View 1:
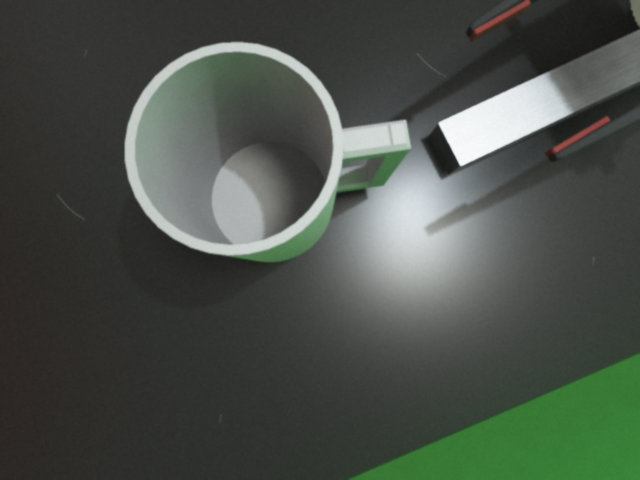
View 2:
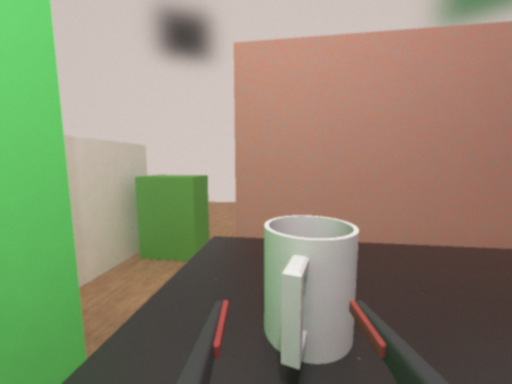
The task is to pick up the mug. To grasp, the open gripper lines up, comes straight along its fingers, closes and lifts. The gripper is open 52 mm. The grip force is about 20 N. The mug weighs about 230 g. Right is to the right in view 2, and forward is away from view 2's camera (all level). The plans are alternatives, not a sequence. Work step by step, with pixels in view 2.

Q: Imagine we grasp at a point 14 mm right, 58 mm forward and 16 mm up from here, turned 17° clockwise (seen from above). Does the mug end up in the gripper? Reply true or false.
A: Open fingertips: (260, 227) and (338, 234)
Their height above the table: 103 mm
Way in: clear.
Between the pads: nothing. They close 17 mm to the side of it.
Answer: false

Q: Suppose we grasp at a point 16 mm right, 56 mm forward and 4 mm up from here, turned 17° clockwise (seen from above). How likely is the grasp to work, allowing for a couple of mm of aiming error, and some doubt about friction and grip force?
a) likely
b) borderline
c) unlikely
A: Open fingertips: (263, 245) and (341, 253)
Their height above the table: 91 mm
Way in: clear.
Between the pads: nothing. They close 5 mm to the side of it.
Answer: c
